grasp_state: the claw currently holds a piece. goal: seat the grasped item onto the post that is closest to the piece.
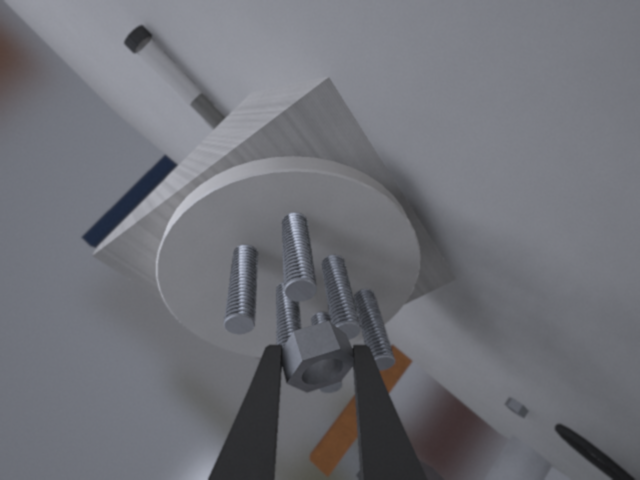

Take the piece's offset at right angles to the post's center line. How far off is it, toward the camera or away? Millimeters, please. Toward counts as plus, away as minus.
-3.0 mm
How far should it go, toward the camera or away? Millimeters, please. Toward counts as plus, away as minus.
+3.0 mm
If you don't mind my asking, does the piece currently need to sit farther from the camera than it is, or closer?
closer
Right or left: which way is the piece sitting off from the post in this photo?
right
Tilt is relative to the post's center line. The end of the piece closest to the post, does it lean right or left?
It leans left.
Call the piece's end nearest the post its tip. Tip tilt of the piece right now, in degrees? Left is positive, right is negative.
+12°
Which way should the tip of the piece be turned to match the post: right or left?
Right
